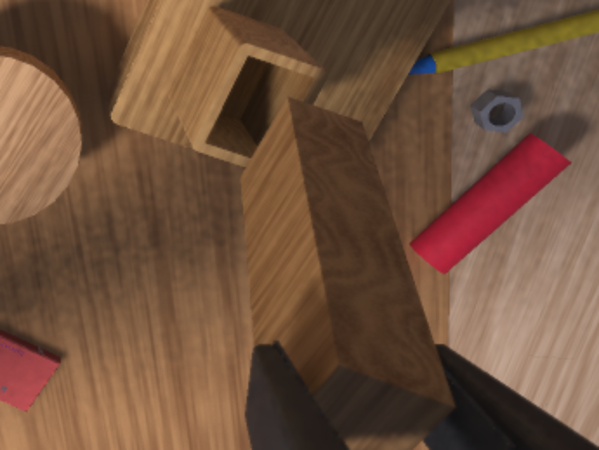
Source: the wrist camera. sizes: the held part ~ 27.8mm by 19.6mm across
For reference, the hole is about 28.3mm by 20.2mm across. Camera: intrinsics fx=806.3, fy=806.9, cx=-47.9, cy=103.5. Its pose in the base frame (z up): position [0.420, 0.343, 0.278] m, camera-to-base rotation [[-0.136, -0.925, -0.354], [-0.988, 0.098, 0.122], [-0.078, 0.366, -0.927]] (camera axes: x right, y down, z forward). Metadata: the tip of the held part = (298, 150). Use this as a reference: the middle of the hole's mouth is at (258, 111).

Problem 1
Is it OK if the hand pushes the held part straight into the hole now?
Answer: Not yet. Tilt the held part's back end 10 deg to the right and 10 deg toward the top of the picture, pivoting on its tip. Roll it 2 deg clockwise, as seen from its back end. Move the held part 6 mm to the left and 4 mm toward the top of the picture. Then slide it straight in.
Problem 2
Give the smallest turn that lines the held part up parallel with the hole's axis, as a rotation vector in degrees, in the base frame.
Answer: [11, 8, 0]
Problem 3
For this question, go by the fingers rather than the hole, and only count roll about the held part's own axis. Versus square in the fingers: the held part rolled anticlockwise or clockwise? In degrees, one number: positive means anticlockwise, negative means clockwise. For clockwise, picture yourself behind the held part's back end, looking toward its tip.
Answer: -15
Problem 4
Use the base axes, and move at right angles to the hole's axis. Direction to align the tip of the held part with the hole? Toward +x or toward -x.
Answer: +x
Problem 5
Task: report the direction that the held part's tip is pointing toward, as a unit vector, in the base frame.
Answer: [0.15, -0.19, -0.97]
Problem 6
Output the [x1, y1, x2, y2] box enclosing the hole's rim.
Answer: [204, 55, 315, 164]
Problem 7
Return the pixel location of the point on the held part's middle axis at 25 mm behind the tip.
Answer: (310, 208)
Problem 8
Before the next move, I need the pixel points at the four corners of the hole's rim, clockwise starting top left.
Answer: (247, 55), (315, 78), (269, 164), (204, 143)
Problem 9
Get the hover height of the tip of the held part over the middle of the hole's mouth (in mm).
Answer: 17
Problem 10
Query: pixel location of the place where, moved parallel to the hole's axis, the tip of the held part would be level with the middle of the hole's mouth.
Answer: (279, 124)
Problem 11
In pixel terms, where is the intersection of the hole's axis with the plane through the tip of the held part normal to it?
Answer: (276, 136)
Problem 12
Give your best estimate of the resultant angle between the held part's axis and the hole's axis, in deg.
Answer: 14
